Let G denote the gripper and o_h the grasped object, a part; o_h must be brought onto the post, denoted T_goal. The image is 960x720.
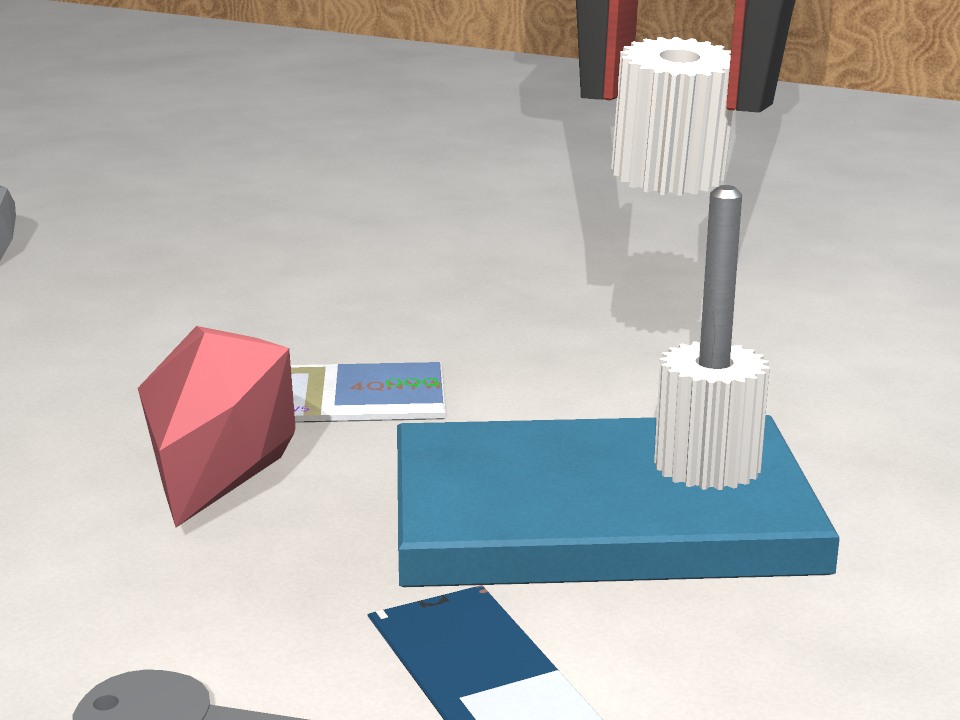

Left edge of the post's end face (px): (717, 187)
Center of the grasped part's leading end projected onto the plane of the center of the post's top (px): (667, 181)
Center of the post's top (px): (726, 187)
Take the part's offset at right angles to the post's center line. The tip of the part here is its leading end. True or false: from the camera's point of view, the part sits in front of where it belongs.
False
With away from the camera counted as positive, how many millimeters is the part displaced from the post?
2 mm
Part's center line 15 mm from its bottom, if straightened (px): (672, 92)
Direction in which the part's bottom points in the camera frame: [-0.03, 0.86, 0.51]
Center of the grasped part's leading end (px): (667, 172)
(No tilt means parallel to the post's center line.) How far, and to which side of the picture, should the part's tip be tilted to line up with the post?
3° to the right
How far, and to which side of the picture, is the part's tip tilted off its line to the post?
3° to the left
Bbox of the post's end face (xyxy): [717, 184, 735, 190]
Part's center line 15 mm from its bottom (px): (675, 95)
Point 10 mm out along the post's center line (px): (730, 134)
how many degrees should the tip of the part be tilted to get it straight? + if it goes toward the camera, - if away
+7°
